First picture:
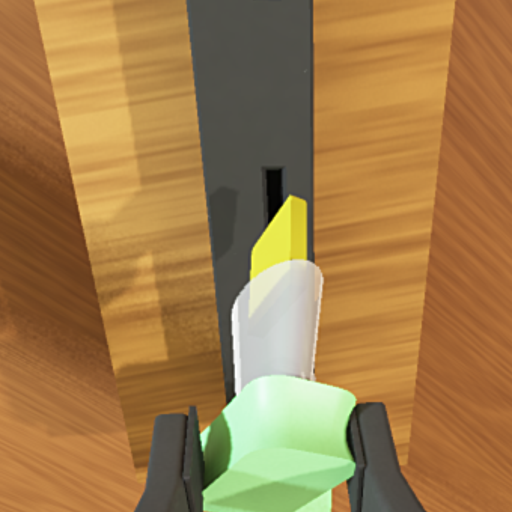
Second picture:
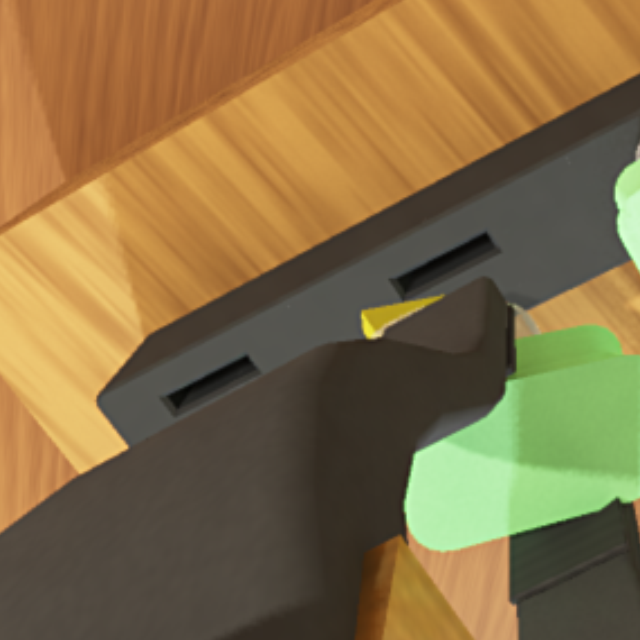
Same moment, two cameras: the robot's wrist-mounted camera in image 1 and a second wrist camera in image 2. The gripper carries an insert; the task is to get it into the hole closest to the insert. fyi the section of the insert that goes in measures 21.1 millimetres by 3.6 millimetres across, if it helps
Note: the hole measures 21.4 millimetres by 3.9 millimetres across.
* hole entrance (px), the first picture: (275, 212)
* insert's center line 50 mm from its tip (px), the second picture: (509, 414)
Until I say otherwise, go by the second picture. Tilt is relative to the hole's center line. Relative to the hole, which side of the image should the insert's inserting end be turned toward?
Right
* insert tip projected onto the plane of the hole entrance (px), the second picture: (429, 272)
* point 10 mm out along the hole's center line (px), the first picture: (277, 229)
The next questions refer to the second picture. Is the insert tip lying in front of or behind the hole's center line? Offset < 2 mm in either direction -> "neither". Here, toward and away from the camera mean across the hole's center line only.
behind
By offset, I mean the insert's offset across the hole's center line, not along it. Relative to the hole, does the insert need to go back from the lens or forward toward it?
Forward toward the lens, 3 mm.
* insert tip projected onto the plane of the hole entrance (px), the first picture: (275, 199)
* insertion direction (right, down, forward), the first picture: [-0.12, -0.57, 0.81]
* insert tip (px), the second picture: (417, 309)
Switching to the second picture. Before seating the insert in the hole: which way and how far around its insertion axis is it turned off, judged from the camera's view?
clockwise 27°
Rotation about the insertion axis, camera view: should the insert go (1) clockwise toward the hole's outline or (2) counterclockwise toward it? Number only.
2
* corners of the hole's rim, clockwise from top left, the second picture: (394, 280), (486, 233), (496, 249), (405, 296)
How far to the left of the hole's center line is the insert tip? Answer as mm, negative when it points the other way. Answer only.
2
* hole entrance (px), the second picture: (445, 265)
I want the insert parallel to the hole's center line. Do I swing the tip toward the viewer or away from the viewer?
toward
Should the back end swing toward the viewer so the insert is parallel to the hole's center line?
no
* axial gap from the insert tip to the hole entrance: 16 mm
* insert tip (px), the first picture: (277, 225)
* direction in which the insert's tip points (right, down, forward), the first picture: [-0.03, -0.87, 0.50]
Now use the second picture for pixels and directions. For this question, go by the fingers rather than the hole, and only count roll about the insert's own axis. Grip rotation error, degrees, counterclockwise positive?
-26°
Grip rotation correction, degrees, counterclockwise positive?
+26°
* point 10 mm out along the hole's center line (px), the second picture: (438, 287)
